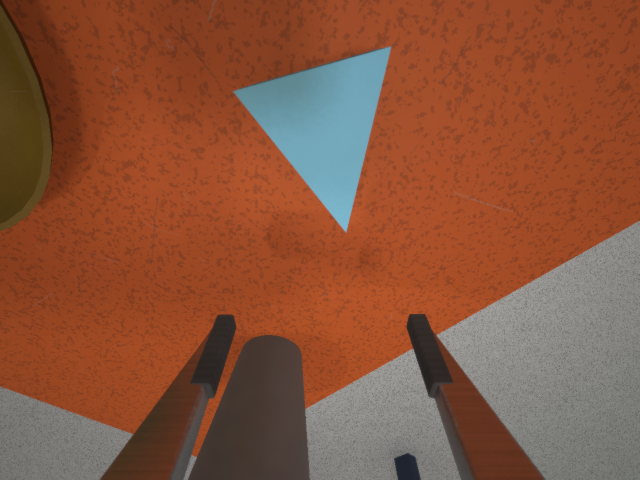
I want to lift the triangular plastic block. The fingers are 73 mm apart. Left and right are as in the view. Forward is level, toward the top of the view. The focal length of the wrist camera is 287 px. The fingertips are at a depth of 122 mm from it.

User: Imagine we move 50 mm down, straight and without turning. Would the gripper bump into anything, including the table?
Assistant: No.

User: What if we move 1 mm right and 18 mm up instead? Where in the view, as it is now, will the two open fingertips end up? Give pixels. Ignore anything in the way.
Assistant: (227, 357) and (423, 356)

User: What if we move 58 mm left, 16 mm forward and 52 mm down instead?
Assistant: (149, 228) and (281, 228)
